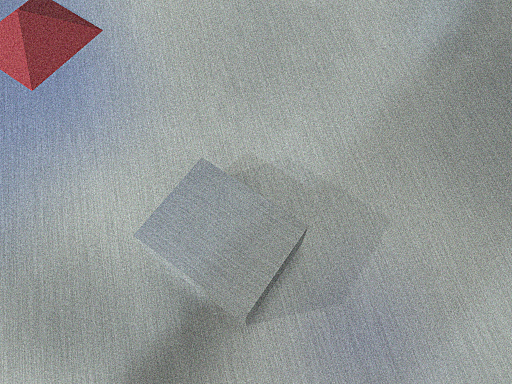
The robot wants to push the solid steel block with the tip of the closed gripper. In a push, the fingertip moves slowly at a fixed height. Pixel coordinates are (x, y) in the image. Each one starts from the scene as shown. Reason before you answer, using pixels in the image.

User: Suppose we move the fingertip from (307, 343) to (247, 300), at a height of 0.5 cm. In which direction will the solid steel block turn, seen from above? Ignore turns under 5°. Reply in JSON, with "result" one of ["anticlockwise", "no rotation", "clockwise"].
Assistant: Center of mass: (223, 240)
Looking along the push, its line passes 1.3 cm left of the center of mass.
Pushing on the left turns it clockwise.
Answer: {"result": "clockwise"}

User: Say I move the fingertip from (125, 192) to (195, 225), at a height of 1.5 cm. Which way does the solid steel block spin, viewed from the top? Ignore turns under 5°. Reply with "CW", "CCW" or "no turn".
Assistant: Center of mass: (223, 240)
The line of the push goes through the center of mass.
That leaves almost no lever to turn it.
Answer: no turn

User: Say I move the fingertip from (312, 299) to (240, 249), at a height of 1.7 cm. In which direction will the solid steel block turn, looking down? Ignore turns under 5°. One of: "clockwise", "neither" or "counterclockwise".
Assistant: Center of mass: (223, 240)
The line of the push goes through the center of mass.
That leaves almost no lever to turn it.
Answer: neither

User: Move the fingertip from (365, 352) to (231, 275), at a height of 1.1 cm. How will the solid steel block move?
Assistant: Center of mass: (223, 240)
Looking along the push, its line passes 1.1 cm left of the center of mass.
Pushing on the left turns it clockwise.
Answer: It slides, and turns clockwise by about 20° (seen from above).

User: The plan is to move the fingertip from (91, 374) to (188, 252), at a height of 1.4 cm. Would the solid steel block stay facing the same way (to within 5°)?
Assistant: Center of mass: (223, 240)
Looking along the push, its line passes 0.8 cm left of the center of mass.
Pushing on the left turns it clockwise.
Answer: No.
